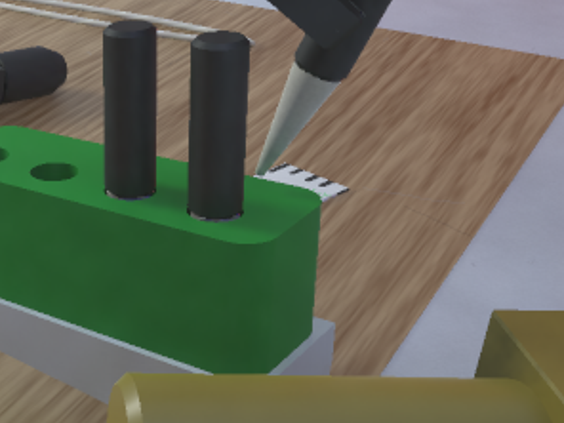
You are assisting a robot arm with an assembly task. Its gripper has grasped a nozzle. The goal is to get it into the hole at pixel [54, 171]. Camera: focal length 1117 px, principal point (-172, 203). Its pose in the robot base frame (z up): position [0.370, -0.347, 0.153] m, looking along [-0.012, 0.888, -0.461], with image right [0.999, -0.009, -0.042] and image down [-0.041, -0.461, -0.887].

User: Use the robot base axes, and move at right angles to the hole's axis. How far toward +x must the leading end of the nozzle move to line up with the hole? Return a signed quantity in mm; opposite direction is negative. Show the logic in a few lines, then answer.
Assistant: Move to the right ≈ -41.7 mm, along [0.96, -0.26, 0.08]
Move away from the viewer ≈ 8.8 mm, along [0.26, 0.96, -0.05]
x: -41.7 × 0.96 + 8.8 × 0.26 = -37.7 mm
Final answer: -37.7
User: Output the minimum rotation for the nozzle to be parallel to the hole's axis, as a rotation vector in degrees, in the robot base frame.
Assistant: [-11, -20, 1]
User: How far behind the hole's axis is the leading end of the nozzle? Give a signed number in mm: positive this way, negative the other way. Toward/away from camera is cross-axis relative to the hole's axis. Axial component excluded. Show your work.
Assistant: Leading end at (259, 173), hole at (54, 171)
Gap along the axis ≈ 3.3 mm
Pushed straight in, it lands at (258, 188)
Its miss has a component of 16.3 px toward the viewer
Scale that way ≈ 1.84 px/mm
Offset = 16.3 / 1.84 = 8.9 mm
Final answer: -8.9
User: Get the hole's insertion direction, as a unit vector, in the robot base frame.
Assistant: [0.06, -0.07, -1.00]
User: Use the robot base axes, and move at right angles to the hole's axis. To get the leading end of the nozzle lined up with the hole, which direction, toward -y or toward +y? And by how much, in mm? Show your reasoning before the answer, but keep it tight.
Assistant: Move to the right ≈ -41.7 mm, along [0.96, -0.26, 0.08]
Move away from the viewer ≈ 8.8 mm, along [0.26, 0.96, -0.05]
y: -41.7 × -0.26 + 8.8 × 0.96 = 19.3 mm
Final answer: 19.3 mm +y
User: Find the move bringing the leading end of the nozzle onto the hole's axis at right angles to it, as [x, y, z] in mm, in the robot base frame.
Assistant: [-37.8, 19.3, -3.8]
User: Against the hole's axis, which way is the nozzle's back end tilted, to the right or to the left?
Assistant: Right
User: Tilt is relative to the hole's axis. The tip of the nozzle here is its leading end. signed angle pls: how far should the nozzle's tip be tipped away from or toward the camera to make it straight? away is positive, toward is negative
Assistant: -6°
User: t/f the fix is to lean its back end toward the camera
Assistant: false
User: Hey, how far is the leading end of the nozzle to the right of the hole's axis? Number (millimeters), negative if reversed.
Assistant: 41.7
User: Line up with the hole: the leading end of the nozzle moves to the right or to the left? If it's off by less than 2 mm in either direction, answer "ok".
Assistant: Left
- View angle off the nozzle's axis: 66 degrees
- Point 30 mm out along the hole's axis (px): (50, 40)
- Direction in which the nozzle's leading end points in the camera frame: [-0.24, 0.79, 0.56]
